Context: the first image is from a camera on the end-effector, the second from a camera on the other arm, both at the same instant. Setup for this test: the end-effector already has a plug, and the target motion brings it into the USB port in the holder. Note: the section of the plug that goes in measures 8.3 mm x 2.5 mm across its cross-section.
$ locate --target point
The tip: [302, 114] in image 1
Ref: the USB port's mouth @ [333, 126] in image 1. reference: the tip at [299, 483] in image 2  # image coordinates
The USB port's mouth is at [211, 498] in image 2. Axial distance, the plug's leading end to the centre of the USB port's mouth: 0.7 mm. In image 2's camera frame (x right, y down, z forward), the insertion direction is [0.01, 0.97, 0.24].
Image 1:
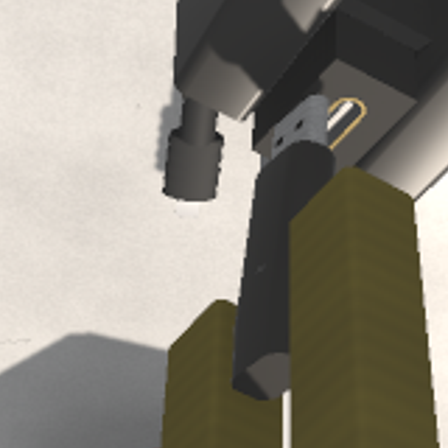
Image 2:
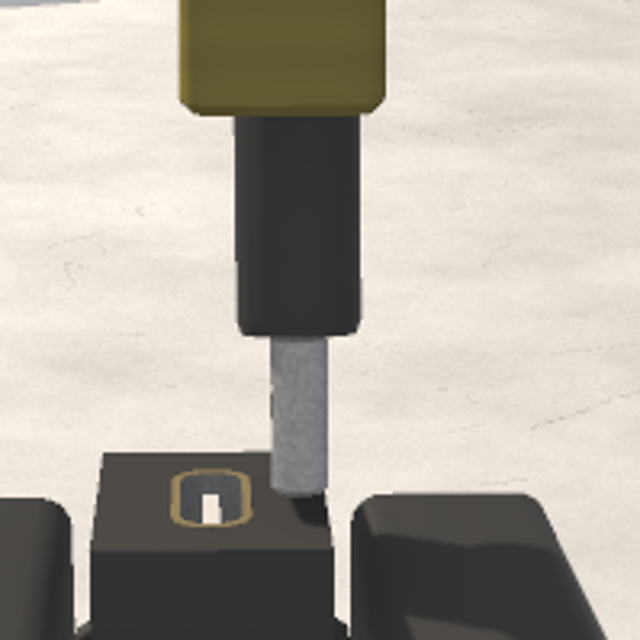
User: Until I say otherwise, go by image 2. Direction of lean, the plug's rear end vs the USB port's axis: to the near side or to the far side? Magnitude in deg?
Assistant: 8° to the far side

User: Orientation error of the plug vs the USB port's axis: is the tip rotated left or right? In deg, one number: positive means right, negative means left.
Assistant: 0

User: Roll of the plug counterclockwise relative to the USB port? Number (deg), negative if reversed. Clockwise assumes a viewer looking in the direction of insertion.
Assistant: -1

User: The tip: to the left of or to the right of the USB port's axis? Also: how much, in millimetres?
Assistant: 4.0 mm right

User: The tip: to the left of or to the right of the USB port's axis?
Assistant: right
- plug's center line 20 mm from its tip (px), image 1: [283, 274]
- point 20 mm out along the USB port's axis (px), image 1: [332, 272]
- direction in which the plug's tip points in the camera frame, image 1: [0.10, -0.68, 0.72]
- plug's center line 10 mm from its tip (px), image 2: [297, 261]
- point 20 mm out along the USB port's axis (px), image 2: [206, 55]
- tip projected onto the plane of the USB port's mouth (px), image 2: [299, 497]
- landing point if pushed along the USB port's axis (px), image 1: [302, 110]

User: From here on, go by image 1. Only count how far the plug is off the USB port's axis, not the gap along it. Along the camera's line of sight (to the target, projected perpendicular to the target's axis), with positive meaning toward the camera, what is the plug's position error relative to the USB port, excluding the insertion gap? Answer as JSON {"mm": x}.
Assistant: {"mm": 2.3}

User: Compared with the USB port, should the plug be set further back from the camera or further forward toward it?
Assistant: Further back
